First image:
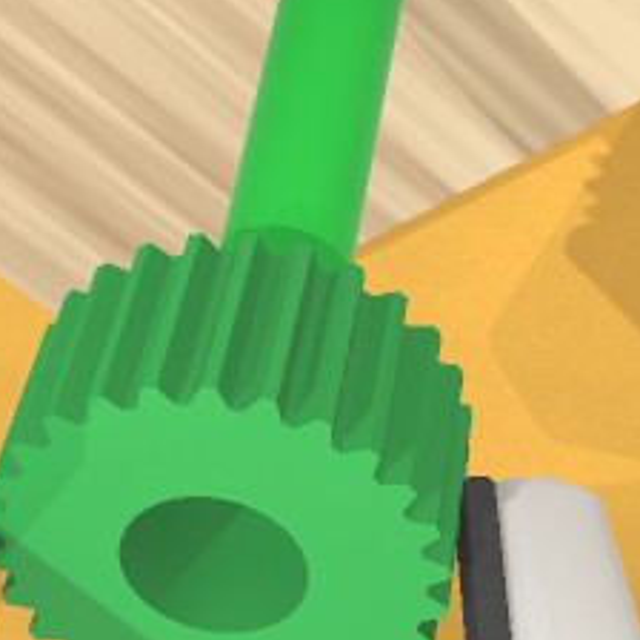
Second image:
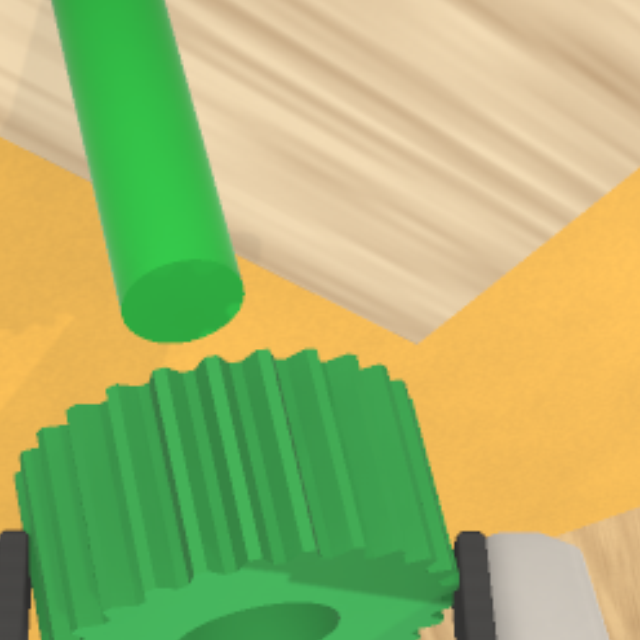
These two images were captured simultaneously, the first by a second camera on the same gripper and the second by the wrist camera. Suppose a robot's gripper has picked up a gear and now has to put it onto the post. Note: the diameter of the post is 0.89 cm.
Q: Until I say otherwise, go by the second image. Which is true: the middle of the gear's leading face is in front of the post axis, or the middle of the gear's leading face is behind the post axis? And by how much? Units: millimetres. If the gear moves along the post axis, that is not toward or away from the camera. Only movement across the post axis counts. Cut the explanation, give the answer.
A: Behind, 1.1 mm
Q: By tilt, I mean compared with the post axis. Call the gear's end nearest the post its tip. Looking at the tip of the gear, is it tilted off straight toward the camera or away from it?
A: Toward
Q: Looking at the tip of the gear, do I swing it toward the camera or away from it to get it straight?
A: Away
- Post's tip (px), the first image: (283, 270)
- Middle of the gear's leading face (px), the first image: (252, 408)
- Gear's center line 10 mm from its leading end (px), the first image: (224, 522)
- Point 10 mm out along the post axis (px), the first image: (257, 391)
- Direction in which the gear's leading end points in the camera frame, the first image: [0.15, -0.63, 0.76]
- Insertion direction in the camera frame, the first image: [0.16, -0.77, 0.62]
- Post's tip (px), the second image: (183, 302)
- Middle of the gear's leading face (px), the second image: (216, 447)
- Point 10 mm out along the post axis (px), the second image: (210, 412)
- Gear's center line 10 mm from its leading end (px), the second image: (245, 584)
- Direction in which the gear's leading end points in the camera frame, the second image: [-0.21, -0.88, 0.43]
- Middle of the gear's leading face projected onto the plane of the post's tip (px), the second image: (182, 312)
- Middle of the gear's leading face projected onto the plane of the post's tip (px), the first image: (284, 259)
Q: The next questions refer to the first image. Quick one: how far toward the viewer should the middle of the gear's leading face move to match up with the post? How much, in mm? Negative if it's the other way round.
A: -1.1
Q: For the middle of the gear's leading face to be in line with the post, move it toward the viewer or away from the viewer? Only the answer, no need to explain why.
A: Away
